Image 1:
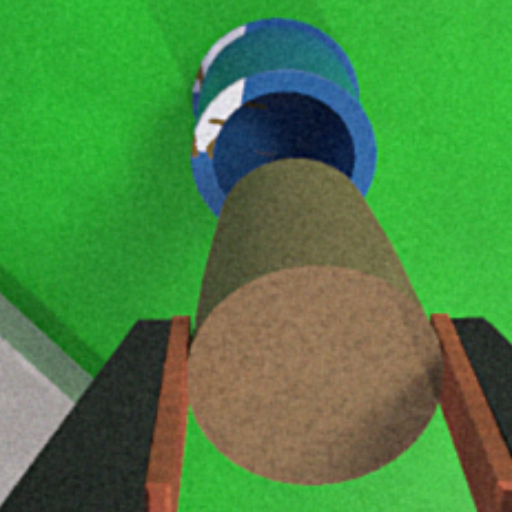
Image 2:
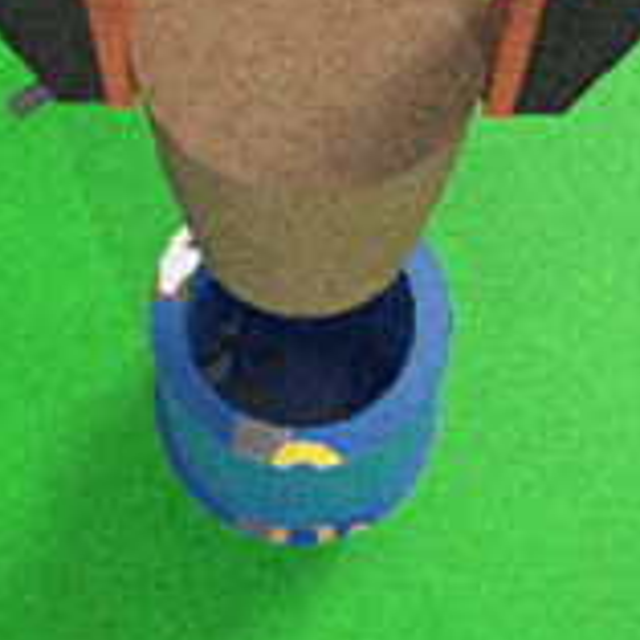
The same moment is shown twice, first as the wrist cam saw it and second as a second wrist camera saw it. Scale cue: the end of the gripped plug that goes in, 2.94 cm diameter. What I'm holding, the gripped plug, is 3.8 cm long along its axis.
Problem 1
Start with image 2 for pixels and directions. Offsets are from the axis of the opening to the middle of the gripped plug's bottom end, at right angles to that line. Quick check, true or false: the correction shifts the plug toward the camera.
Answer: True
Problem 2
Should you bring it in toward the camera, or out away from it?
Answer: In toward the camera
